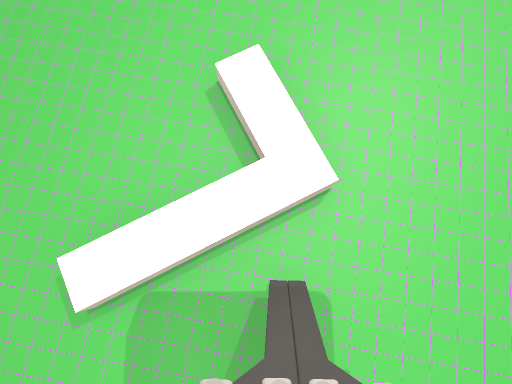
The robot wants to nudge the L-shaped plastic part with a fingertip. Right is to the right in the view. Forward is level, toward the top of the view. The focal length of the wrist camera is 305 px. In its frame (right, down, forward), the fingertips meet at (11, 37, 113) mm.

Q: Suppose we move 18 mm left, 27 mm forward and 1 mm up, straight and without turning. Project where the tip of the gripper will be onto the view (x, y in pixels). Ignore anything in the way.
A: (237, 219)

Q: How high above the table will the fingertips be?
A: 9 mm

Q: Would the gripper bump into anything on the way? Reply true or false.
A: true
